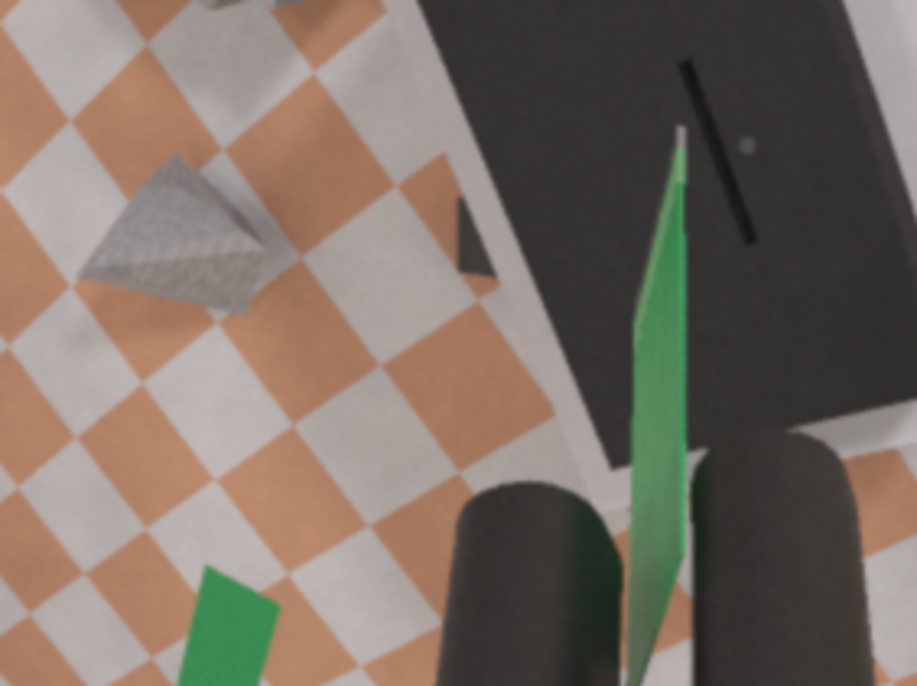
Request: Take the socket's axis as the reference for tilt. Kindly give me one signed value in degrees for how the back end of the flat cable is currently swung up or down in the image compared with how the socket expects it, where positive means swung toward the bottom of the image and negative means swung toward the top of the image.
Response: +19°
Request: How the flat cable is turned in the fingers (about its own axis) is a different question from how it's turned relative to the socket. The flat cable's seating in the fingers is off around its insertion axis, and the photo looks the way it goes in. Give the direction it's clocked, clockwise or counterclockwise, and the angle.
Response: clockwise, 28°
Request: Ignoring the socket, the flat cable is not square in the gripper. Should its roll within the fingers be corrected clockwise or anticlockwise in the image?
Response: Anticlockwise
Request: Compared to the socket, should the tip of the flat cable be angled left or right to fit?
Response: Right.
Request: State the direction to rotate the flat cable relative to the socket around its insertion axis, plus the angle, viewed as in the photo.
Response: counterclockwise, 35°
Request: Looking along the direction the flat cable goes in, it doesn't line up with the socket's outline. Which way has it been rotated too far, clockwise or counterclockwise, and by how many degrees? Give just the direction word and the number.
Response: clockwise 35
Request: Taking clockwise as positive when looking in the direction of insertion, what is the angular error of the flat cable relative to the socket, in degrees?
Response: 35°
